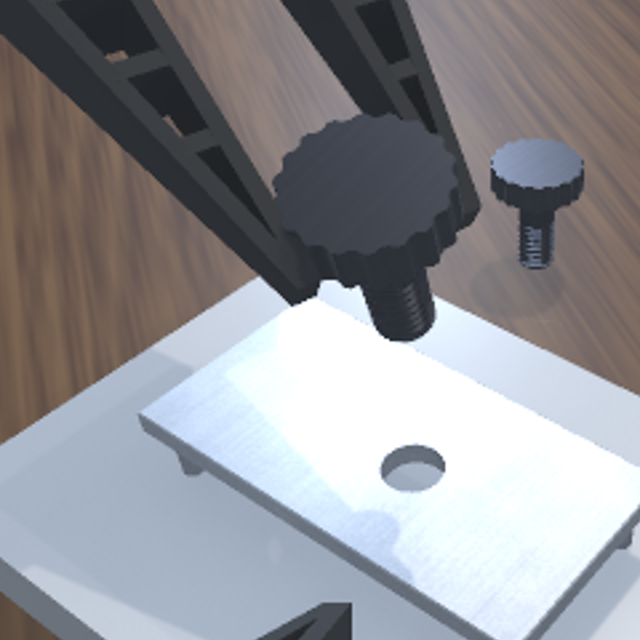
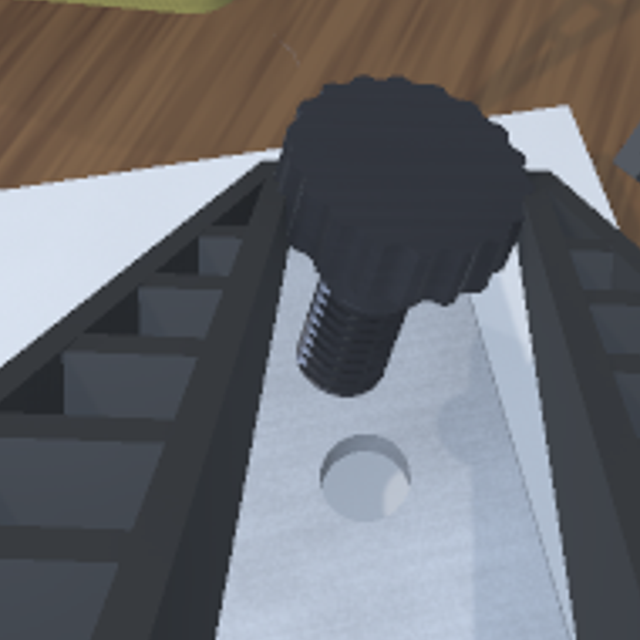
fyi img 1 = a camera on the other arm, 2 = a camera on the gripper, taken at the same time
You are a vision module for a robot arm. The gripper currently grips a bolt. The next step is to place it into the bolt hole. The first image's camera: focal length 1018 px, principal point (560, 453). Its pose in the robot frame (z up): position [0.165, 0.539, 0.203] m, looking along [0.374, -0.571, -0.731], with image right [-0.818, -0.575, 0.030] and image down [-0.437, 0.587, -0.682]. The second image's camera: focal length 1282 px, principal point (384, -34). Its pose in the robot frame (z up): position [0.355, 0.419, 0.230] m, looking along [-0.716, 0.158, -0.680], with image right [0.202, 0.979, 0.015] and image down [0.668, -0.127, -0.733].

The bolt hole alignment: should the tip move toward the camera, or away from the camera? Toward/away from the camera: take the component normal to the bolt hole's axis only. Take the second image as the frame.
Away
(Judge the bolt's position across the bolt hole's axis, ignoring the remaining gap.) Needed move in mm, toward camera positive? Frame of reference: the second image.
-2.2 mm
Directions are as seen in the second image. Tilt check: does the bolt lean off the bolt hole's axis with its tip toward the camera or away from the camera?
Toward
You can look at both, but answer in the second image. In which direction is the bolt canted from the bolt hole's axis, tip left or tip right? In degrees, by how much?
Left, 13°
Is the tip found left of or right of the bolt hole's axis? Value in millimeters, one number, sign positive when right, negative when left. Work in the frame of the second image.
-3.4
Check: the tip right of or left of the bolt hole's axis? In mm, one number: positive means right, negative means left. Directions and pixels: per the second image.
-3.4
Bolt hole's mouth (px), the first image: (412, 468)
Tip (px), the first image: (404, 317)
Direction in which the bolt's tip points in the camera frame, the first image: [0.04, 0.47, 0.88]
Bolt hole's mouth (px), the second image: (365, 476)
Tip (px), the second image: (340, 360)
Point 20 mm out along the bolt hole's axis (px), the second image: (365, 410)
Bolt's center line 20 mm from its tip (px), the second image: (377, 254)
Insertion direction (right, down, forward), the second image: [-0.02, 0.73, 0.68]
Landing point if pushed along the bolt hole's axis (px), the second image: (342, 491)
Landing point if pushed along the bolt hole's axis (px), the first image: (419, 454)
